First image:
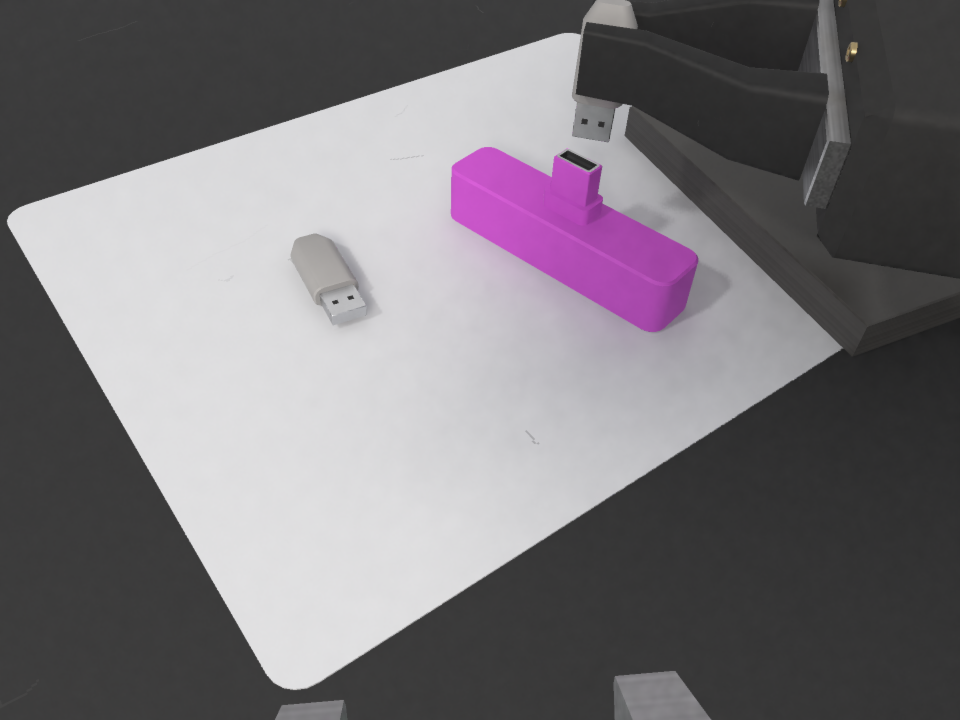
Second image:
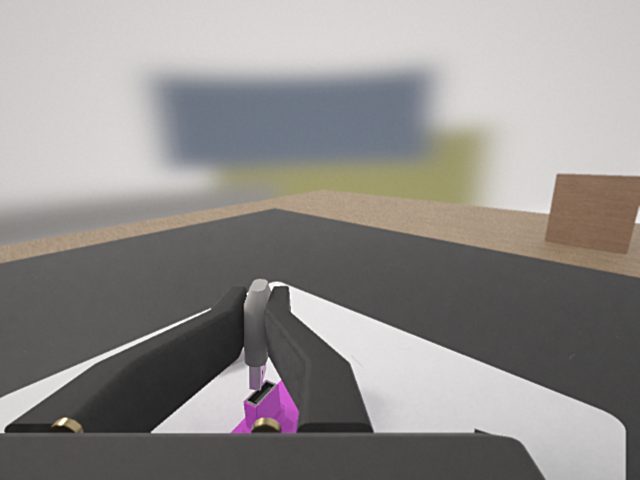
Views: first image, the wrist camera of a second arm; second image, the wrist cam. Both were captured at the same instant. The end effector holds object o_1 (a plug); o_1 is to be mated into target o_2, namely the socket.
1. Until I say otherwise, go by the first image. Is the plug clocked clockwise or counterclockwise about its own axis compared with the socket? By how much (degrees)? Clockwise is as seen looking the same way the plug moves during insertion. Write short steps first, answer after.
Across its lower end, its midline runs from [572, 133] to [609, 139]
Matched to the socket, that would run from [575, 130] to [606, 143]
So it's rolled about 29° counterclockwise
Answer: Counterclockwise, 29 degrees
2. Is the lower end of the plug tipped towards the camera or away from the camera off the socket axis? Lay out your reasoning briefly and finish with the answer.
Lower end at [590, 136]
30 mm back along its center line: [606, 43]
If it were straight, that would be at [604, 47]
The difference has a component of 4.9 px away from the camera
At about 1.58 px/mm, that's 4.9 / 1.58 = 3.1 mm
Its top leans asin(3.1 / 30) = 6° that way, so its lower end points towards the camera
Answer: Towards
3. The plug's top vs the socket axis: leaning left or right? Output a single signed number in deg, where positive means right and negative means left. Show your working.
Lower end at [590, 136]
30 mm back along its center line: [606, 43]
If it were straight, that would be at [604, 47]
The difference has a component of 2.3 px right
At about 3.4 px/mm, that's 2.3 / 3.4 = 0.7 mm
Its top leans asin(0.7 / 30) = 1° that way, so its lower end points left
Answer: +1
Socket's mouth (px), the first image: [578, 160]
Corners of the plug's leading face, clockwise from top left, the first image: [573, 130], [610, 136], [608, 142], [571, 136]
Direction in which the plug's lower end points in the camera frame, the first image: [-0.08, 0.76, 0.65]
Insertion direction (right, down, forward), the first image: [-0.04, 0.69, 0.72]
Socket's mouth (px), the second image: [261, 392]
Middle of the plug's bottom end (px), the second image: [258, 379]
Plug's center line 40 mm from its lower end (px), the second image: [258, 290]
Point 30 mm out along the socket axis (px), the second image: [254, 330]
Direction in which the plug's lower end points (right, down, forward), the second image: [-0.07, 0.95, 0.31]
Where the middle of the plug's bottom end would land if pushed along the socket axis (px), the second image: [260, 397]
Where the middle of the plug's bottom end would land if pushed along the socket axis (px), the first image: [587, 161]
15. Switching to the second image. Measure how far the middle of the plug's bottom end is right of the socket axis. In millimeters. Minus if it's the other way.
-0.7
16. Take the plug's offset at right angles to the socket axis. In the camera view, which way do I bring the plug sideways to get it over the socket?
To the right
